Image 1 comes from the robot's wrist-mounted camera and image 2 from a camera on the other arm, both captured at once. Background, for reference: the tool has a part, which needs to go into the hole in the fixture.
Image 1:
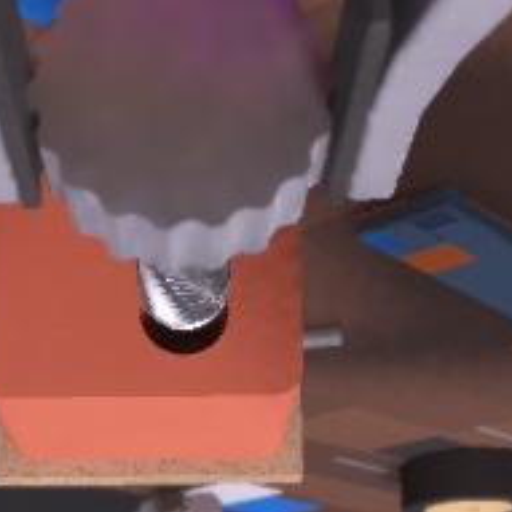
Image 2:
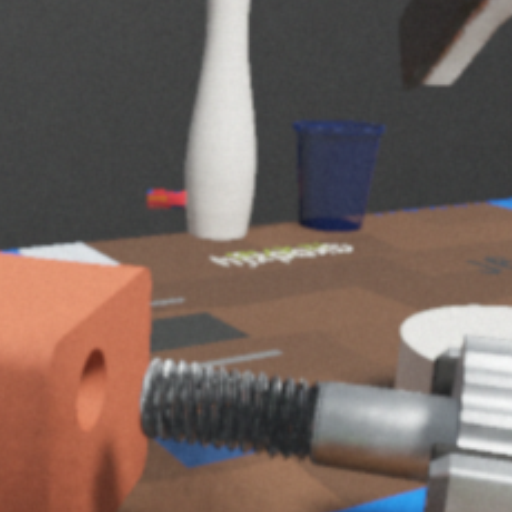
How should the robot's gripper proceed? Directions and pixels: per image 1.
It's lined up and straight, so guide it straight in.
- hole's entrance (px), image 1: (184, 312)
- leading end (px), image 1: (183, 288)
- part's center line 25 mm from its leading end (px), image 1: (183, 207)
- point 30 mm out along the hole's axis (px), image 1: (183, 221)
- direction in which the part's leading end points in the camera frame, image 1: [0.01, 0.19, 0.98]
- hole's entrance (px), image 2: (92, 389)
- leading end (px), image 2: (149, 397)
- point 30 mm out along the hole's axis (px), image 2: (296, 419)
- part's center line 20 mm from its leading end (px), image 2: (287, 418)
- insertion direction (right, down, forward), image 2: [-0.94, -0.11, 0.31]
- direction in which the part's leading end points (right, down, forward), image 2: [-0.94, -0.11, 0.31]
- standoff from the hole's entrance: 9 mm
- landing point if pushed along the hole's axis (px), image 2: (92, 389)
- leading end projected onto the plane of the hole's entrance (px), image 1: (184, 312)
